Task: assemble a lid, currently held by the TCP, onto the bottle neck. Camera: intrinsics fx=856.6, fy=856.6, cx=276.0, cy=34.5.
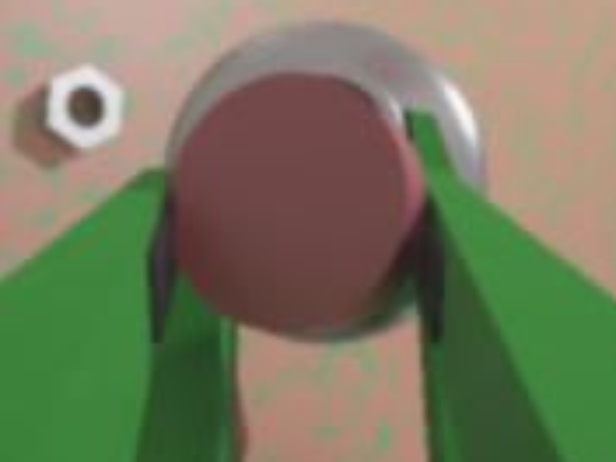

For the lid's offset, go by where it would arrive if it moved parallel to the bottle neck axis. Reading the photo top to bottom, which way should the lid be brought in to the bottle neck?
Toward the top

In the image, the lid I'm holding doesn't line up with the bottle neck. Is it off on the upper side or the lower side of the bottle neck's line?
lower

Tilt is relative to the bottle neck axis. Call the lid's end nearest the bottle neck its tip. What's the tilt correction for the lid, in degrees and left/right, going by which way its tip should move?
18° left
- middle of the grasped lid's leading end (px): (312, 209)
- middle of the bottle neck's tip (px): (320, 142)
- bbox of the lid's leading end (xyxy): [207, 95, 429, 333]
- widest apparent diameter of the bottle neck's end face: 165 px
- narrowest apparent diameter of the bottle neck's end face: 161 px
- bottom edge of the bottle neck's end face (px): (321, 225)
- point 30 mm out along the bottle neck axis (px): (315, 92)
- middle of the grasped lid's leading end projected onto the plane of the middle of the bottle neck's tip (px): (314, 220)
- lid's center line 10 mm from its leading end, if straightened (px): (310, 198)
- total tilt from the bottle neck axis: 18 degrees
